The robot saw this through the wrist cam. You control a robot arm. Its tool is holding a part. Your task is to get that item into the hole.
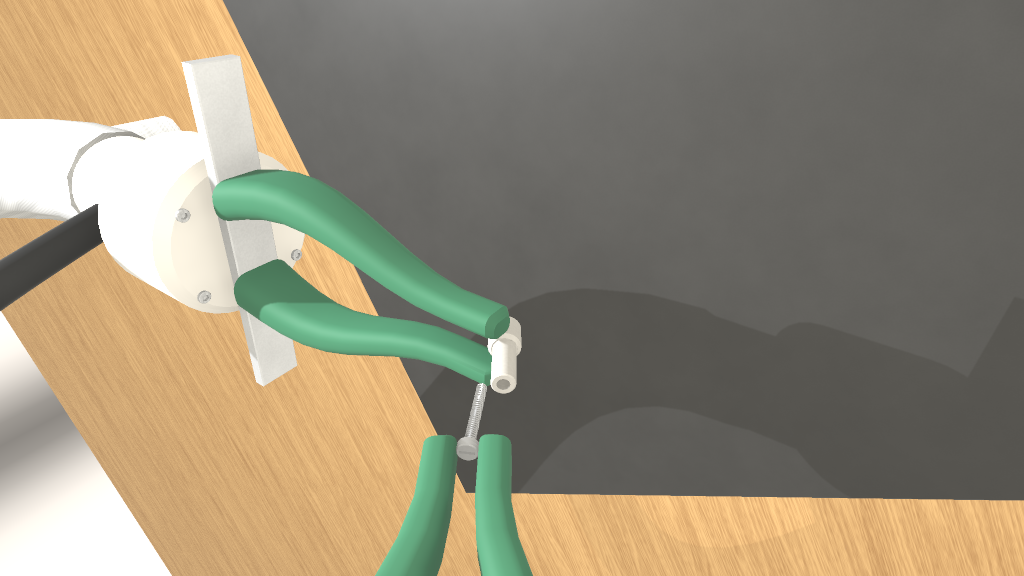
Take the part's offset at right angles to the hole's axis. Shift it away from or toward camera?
Toward
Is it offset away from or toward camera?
Away
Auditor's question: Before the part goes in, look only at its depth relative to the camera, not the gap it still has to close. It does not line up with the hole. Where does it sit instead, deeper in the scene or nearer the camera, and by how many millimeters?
Deeper in the scene, 1.0 mm
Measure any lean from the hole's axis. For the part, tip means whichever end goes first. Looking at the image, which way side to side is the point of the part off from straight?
Right
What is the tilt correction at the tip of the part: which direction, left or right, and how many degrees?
Left, 6°
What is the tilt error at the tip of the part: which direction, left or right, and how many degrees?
Right, 6°
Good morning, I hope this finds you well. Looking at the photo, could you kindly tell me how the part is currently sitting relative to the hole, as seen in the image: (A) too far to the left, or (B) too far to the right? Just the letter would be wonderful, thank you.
A
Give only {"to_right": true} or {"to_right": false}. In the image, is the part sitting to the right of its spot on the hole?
{"to_right": false}
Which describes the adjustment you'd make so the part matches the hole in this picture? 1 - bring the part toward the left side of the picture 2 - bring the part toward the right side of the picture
2
